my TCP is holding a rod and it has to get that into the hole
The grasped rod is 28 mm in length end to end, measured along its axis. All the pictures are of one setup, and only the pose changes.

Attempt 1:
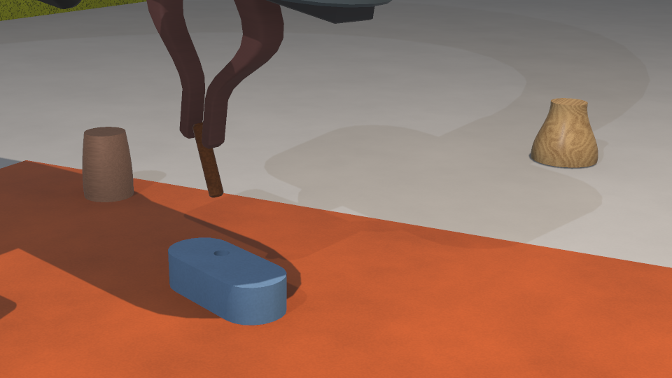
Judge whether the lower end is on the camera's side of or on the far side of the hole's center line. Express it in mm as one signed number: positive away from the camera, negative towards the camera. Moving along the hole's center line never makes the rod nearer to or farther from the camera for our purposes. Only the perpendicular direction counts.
-2

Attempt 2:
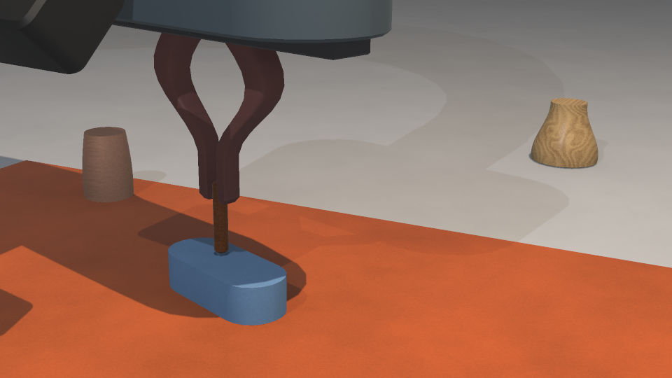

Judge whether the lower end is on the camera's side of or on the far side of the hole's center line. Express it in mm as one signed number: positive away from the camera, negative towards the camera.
0

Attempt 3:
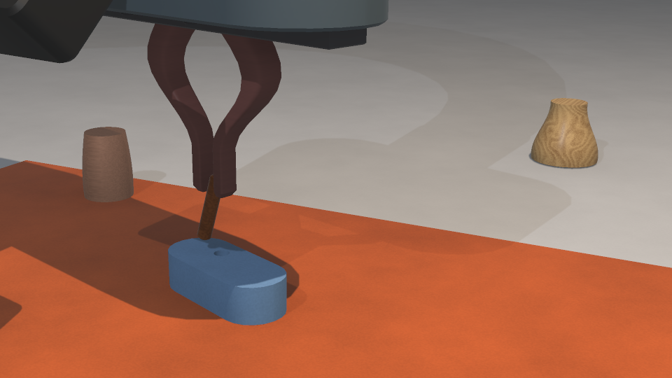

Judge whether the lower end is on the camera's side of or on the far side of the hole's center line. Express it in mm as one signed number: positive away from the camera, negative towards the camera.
4
